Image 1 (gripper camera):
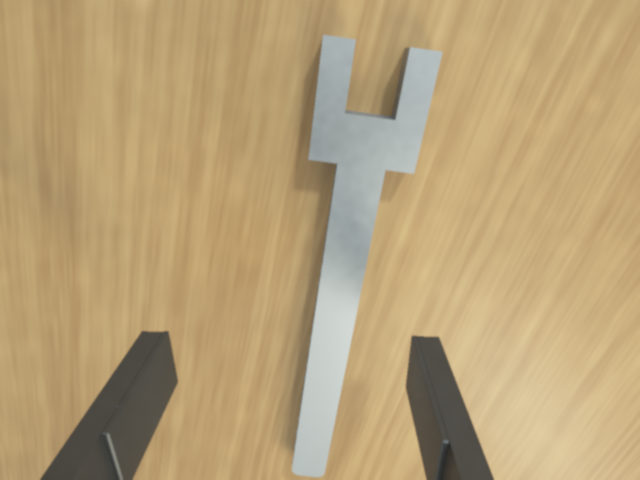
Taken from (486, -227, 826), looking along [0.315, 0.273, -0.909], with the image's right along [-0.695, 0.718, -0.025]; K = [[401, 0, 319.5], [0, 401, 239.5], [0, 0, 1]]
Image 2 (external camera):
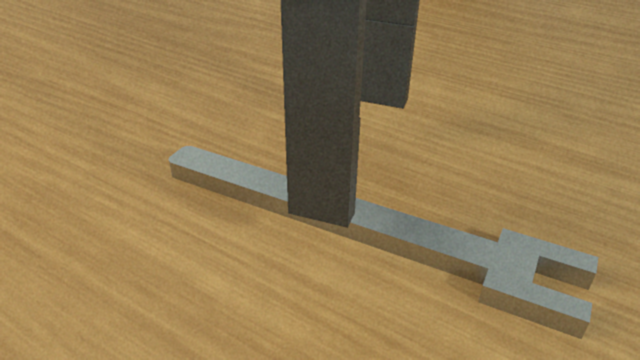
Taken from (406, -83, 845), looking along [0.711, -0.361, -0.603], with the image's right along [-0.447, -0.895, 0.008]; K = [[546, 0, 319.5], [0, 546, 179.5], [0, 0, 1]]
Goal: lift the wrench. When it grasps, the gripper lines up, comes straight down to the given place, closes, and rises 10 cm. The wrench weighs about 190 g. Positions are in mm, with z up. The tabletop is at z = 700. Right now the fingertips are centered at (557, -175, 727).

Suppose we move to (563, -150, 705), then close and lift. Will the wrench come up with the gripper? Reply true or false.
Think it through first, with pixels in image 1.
Open fingertips: (237, 364) and (428, 368)
Their height above the table: 5 mm
Way in: clear.
The fingers overlap it by 4 mm from their tips.
Width at the pads: 15 mm
Once gripped, the pads press on it head-on.
Weight: about 190 g
Center of mass: (338, 289), 35 mm horizontally from the middle of where it's gripped
The pads can hold that.
Answer: true

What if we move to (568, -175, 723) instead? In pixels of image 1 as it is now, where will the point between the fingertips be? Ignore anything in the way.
(269, 371)

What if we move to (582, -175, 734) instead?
(234, 419)

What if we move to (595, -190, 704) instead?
(200, 351)

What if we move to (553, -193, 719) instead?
(257, 305)
